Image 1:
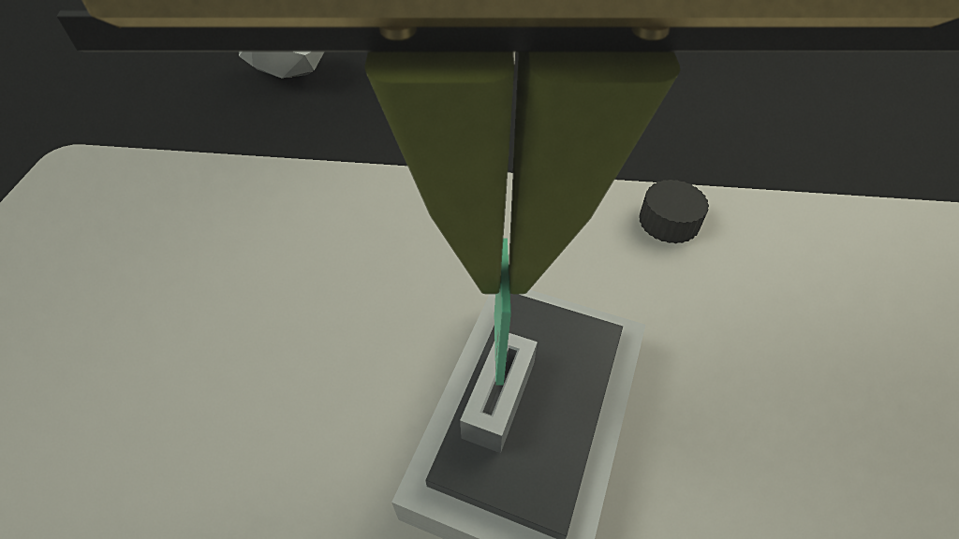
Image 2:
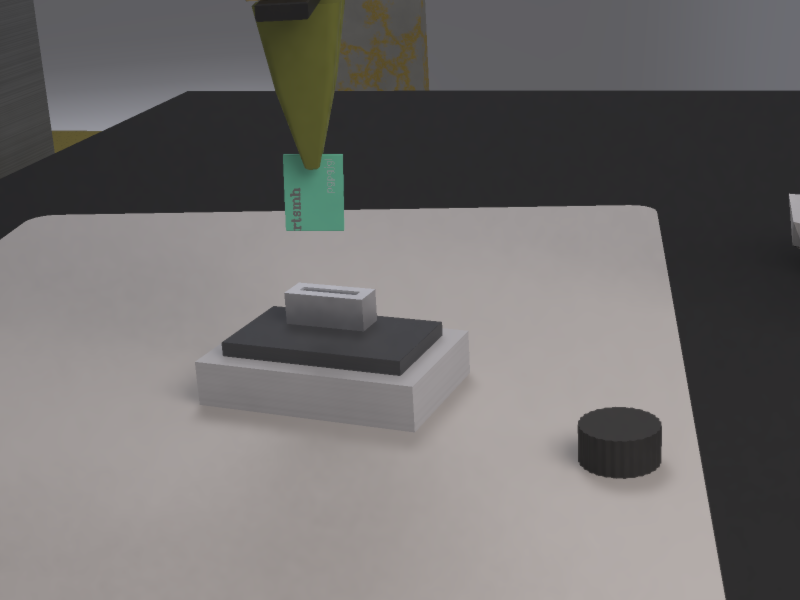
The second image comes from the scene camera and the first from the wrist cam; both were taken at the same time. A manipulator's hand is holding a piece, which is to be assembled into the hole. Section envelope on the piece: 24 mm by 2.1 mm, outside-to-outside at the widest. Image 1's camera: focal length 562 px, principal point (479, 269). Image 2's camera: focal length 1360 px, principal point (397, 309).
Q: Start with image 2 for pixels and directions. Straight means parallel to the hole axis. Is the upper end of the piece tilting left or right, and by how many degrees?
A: Right, 2.5 degrees
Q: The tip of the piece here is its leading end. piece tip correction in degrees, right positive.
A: 2.5
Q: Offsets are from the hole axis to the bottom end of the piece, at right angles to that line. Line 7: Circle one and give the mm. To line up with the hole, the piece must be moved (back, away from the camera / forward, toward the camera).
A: Forward, toward the camera, 1.9 mm
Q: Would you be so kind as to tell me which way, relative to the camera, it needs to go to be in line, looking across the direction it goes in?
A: Toward the camera
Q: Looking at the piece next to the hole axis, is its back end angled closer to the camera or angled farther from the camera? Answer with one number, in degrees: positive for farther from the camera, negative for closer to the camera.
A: -1.6
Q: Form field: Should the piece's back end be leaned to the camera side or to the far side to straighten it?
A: The back end should be leaned 1.6° to the far side.
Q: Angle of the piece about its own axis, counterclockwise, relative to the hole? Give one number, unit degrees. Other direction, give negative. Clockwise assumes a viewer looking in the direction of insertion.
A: +21.2
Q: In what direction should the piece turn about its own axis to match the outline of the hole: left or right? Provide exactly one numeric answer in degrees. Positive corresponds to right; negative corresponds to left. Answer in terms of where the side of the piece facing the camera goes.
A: -21.2
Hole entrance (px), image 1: (500, 379)
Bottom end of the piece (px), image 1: (498, 347)
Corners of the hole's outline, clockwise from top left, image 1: (508, 346), (517, 349), (491, 414), (482, 411)
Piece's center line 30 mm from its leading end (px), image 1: (504, 278)
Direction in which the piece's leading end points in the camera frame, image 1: [-0.02, 0.67, 0.74]
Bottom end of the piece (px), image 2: (315, 230)
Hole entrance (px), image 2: (329, 290)
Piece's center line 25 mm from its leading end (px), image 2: (313, 171)
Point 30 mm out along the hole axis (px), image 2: (324, 221)
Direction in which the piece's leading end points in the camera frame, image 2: [0.01, 0.93, 0.36]
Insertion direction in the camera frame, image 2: [0.05, 0.94, 0.34]
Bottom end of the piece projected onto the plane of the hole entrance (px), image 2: (319, 290)
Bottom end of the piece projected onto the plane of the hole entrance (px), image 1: (496, 391)
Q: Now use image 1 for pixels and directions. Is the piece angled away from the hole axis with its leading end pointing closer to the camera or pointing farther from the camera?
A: Closer
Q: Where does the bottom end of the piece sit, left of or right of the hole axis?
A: Left
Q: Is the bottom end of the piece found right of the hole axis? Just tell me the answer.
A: No
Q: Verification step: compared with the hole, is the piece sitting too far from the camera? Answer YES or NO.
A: NO
